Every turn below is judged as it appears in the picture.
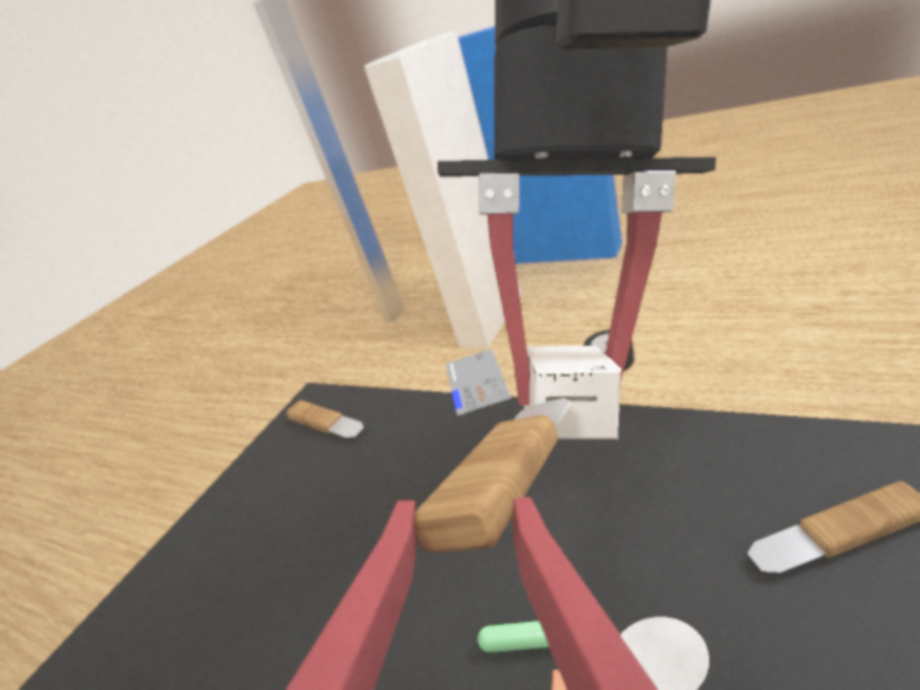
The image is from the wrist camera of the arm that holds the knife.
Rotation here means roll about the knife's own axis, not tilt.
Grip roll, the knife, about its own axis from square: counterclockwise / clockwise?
Counterclockwise
